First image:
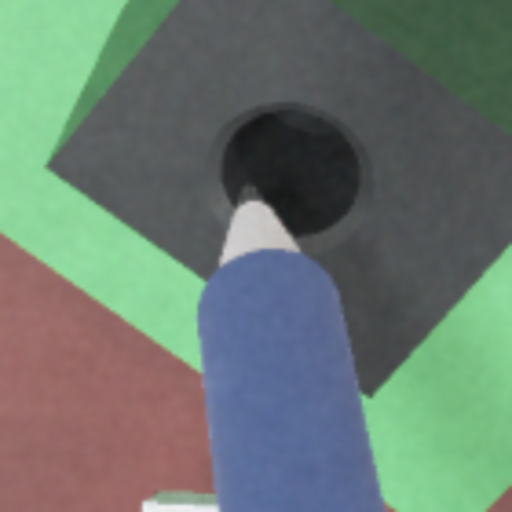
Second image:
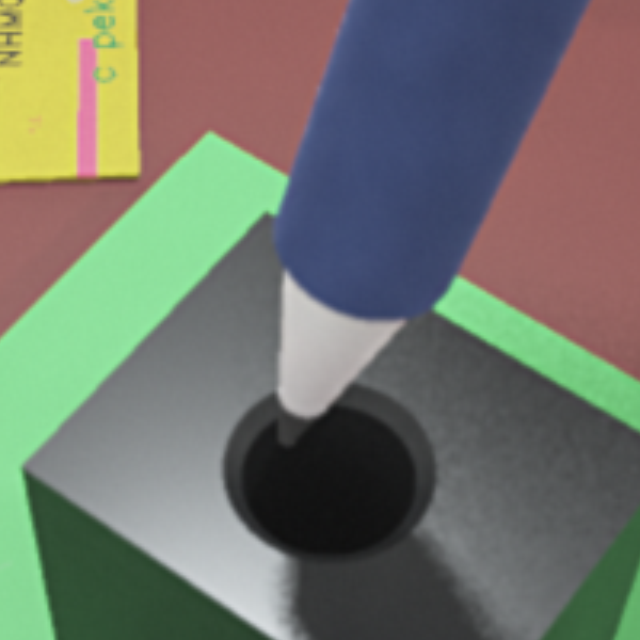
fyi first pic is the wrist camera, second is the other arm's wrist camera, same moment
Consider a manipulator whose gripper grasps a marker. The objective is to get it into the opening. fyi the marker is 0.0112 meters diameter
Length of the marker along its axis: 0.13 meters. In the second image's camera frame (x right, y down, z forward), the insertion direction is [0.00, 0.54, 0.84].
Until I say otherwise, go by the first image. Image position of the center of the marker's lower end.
(248, 191)

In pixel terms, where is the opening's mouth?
(288, 180)

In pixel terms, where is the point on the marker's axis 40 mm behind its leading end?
(288, 433)

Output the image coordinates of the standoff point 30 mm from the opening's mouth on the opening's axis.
(241, 351)

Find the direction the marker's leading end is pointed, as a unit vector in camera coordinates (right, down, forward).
[-0.14, -0.37, 0.92]

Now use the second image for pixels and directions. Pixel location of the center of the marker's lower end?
(286, 438)

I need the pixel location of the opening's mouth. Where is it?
(329, 468)

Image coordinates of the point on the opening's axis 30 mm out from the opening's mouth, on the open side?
(346, 193)

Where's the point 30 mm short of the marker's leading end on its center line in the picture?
(402, 156)

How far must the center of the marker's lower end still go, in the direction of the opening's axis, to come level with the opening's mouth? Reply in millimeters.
3 mm

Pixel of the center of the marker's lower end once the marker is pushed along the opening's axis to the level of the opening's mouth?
(285, 463)

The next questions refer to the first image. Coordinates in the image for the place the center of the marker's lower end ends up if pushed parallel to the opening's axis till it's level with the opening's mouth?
(253, 174)

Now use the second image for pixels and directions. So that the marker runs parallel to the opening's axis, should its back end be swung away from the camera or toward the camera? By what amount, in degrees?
Toward, 0.8°

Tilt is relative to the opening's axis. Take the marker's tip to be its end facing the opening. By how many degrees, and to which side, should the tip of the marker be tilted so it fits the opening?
11.7° to the right

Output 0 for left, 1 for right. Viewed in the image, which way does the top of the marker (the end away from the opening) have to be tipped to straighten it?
0

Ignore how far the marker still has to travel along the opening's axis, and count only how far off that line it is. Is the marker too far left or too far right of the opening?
left
